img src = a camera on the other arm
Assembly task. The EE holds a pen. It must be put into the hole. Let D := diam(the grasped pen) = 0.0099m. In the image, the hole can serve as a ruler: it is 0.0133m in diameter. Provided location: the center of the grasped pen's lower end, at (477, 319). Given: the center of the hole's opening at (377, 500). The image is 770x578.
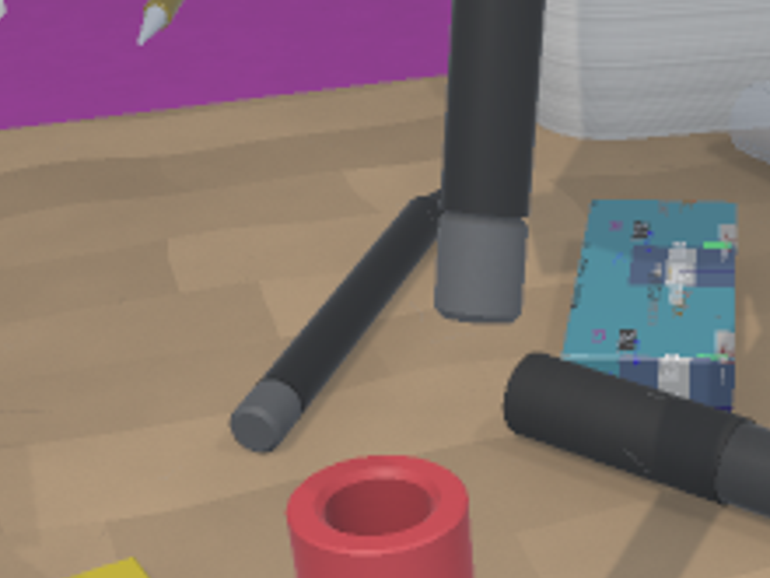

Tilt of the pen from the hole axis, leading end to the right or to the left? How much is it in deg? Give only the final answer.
9° left

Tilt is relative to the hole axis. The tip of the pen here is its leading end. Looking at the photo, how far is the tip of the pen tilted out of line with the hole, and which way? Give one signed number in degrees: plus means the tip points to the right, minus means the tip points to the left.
-9°

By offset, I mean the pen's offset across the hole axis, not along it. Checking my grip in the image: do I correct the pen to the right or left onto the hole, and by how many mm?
Left, 13.5 mm

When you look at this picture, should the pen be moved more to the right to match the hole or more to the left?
left

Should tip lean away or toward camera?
away

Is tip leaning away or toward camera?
toward

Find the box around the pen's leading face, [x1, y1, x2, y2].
[442, 314, 512, 324]

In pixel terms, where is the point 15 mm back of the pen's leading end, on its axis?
(486, 182)

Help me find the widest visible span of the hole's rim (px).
110

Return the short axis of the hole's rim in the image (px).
59

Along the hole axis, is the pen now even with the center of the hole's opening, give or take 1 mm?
no

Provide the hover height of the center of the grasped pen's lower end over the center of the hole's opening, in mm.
23.9

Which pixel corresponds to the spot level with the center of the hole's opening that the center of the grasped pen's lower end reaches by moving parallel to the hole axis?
(489, 497)
